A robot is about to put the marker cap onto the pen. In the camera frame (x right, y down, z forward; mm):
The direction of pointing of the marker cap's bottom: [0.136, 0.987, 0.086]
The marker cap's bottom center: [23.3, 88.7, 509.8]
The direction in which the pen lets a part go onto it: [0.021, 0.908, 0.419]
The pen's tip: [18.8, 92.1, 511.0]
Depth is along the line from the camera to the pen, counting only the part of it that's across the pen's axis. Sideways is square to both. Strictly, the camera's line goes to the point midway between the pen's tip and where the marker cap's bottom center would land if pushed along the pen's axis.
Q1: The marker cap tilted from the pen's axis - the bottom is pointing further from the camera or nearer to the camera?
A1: nearer

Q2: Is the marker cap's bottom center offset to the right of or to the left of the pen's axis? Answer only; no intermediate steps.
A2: right

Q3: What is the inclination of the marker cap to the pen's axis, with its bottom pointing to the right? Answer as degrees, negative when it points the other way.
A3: 7
